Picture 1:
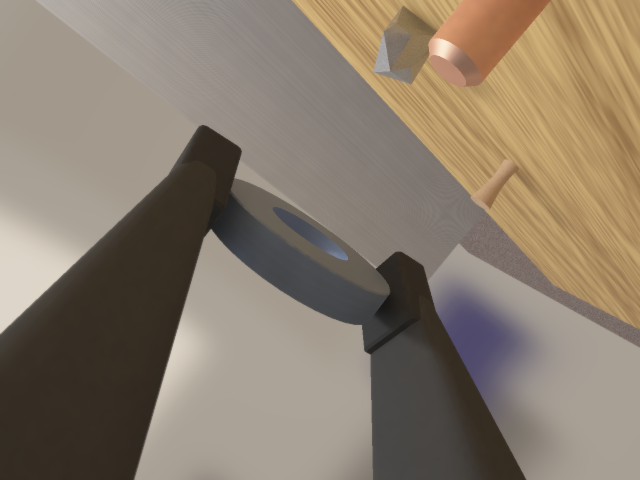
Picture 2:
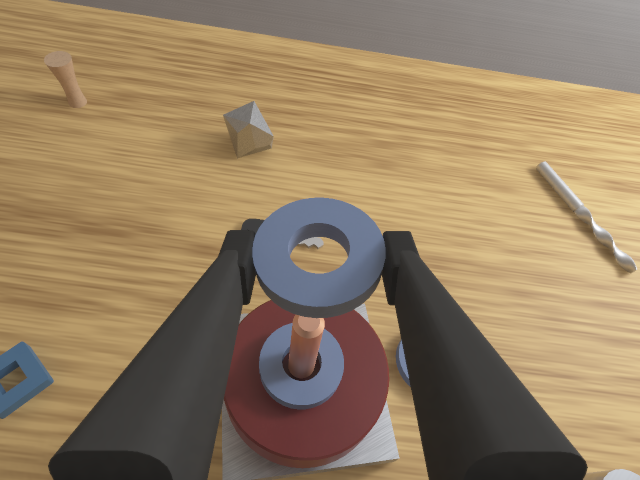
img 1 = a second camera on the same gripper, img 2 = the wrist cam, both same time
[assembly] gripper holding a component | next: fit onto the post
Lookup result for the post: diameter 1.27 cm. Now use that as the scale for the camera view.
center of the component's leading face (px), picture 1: (310, 232)
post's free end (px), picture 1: (447, 71)
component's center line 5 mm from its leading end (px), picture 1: (297, 252)
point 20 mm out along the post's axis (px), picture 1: (379, 153)
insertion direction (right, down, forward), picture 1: [0.63, -0.76, -0.12]
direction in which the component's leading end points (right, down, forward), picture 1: [0.56, -0.81, -0.16]
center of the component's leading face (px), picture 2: (318, 260)
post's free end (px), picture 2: (309, 321)
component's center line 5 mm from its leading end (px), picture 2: (319, 251)
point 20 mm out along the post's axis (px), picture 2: (313, 296)
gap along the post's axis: 41 mm
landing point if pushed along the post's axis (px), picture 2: (309, 317)
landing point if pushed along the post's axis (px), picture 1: (444, 71)
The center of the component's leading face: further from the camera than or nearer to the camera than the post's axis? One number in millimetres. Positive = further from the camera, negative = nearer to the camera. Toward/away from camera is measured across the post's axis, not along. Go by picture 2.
+1
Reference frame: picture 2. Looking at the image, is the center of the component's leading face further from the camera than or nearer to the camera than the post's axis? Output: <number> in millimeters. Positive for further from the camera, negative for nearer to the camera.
+1
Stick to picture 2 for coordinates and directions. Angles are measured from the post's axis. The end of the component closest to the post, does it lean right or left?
It leans right.
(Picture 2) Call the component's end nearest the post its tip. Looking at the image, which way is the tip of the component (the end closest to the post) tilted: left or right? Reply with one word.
right
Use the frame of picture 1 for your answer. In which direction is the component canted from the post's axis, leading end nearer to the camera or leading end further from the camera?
nearer
